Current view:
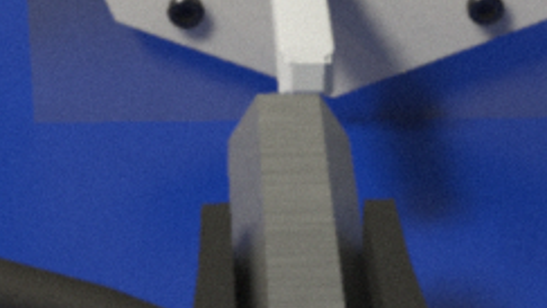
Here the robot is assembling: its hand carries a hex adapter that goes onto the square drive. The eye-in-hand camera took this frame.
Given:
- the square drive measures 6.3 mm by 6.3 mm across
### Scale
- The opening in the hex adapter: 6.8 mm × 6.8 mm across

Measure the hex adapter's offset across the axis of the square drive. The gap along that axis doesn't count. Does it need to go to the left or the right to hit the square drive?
right

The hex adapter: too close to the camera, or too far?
Too close

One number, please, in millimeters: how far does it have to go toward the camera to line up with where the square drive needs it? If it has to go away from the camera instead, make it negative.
-1.9 mm
